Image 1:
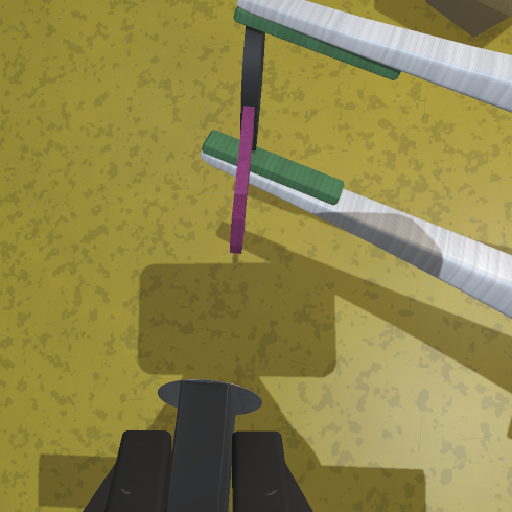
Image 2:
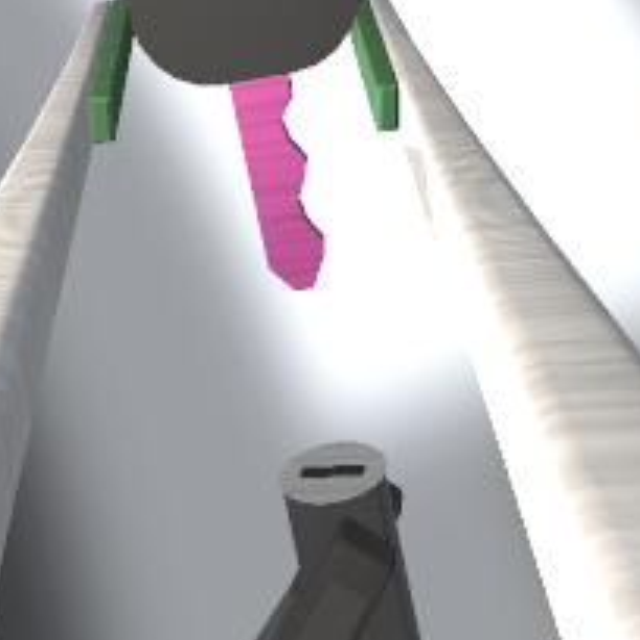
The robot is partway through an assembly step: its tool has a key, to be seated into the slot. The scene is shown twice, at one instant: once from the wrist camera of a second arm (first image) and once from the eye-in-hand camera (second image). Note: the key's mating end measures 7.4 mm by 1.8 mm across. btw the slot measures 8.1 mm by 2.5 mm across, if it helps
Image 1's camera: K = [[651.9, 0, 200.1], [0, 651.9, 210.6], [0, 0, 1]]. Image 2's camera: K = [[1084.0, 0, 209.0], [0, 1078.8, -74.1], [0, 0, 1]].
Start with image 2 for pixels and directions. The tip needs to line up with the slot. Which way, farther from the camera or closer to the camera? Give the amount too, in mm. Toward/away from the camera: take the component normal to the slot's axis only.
Farther, 2.0 mm
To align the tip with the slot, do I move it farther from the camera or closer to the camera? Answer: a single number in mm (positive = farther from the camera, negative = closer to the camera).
+2.0
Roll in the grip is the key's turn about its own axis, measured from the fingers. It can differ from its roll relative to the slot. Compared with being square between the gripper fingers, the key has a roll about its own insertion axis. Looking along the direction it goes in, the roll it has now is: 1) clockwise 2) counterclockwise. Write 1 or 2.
1
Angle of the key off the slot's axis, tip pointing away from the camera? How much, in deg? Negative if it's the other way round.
+1
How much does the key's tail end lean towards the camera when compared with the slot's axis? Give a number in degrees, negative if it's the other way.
+1
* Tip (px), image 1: (235, 249)
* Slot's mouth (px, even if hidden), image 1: (209, 398)
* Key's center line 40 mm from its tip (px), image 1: (254, 63)
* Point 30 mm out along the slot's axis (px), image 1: (228, 206)
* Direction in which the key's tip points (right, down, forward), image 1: [-0.12, 0.82, -0.56]
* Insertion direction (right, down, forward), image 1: [-0.10, 0.82, -0.56]
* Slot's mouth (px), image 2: (332, 471)
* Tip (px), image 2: (305, 286)
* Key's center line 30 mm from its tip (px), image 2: (252, 41)
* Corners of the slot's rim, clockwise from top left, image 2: (302, 467), (366, 464), (363, 475), (298, 478)
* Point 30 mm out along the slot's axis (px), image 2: (281, 230)
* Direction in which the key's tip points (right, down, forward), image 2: [0.21, 0.98, 0.02]
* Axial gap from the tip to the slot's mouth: 23.5 mm
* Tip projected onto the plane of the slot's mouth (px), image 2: (345, 477)
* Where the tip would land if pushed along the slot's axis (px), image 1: (222, 404)
